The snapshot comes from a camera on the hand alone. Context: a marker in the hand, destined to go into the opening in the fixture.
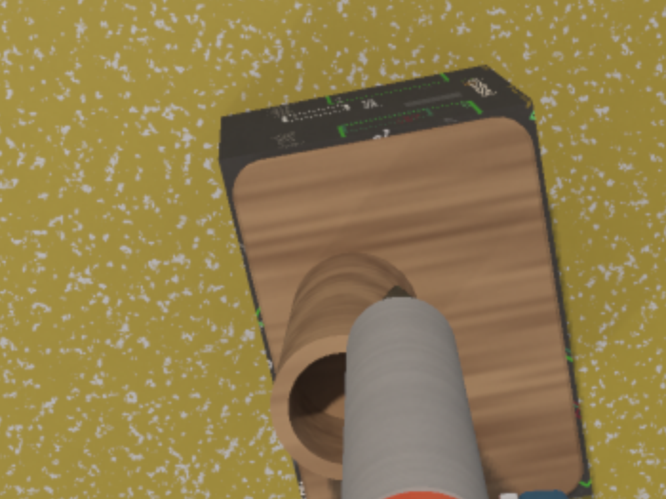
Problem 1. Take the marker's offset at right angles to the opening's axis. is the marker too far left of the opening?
no
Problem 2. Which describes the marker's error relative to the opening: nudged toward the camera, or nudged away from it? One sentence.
It's nudged toward the camera.
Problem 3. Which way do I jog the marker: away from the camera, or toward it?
away
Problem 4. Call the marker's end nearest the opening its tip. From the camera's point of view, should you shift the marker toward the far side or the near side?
The far side
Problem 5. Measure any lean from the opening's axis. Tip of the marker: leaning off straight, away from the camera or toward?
Away
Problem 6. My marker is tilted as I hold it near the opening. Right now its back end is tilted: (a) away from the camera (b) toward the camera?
b
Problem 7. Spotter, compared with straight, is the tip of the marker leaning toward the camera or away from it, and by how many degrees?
Away from the camera, 2°
